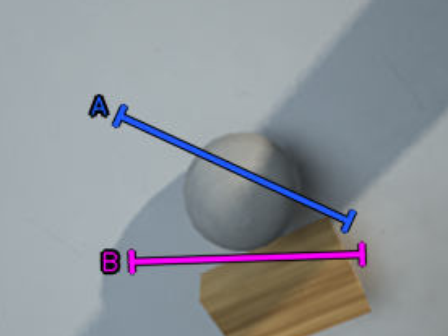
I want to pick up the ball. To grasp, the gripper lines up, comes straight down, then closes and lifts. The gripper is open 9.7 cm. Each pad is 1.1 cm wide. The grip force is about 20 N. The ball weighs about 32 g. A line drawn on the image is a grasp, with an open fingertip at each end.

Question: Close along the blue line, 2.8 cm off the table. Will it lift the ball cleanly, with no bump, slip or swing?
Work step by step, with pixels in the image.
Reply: Open fingertips: (119, 115) and (348, 221)
Way in: clear.
The fingers overlap it by 1.8 cm from their tips.
Width at the pads: 4.3 cm
Once gripped, the pads press on it about 15° from head-on.
Weight: about 32 g
Center of mass: (241, 193), 0.9 cm horizontally from the middle of where it's gripped
The pads can hold that.
Answer: Yes.
